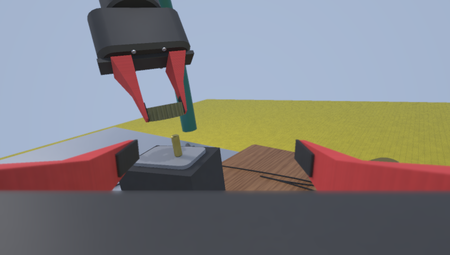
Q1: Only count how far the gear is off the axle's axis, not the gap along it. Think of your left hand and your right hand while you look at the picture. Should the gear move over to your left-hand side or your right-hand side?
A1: It should move over to the right-hand side.
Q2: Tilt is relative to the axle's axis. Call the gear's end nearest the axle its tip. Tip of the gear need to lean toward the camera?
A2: No
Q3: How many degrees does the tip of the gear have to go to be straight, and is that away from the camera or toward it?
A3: 8°, away from the camera
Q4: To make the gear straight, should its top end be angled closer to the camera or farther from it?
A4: It should be angled closer to the camera.
